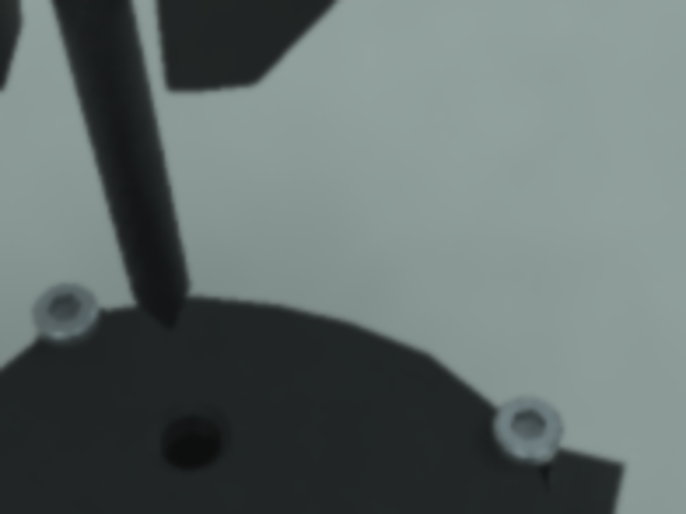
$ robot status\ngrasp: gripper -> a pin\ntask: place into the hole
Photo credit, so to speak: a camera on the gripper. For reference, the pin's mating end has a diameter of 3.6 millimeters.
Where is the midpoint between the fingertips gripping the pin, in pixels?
[92, 55]
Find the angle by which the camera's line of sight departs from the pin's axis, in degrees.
27°
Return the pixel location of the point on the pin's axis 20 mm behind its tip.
[129, 157]
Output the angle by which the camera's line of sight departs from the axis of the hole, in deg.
29°
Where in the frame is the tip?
[170, 326]
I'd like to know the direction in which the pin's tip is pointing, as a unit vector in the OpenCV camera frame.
[0.00, 0.53, 0.85]
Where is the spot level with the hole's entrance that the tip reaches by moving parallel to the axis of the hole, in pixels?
[189, 430]
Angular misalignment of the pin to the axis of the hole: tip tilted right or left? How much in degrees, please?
Right, 1°
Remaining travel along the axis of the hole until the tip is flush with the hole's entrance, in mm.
13.5 mm
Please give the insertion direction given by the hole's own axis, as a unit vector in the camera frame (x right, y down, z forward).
[0.00, 0.62, 0.79]
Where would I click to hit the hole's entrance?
[189, 437]
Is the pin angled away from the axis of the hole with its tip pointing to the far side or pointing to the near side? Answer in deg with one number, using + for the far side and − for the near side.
6
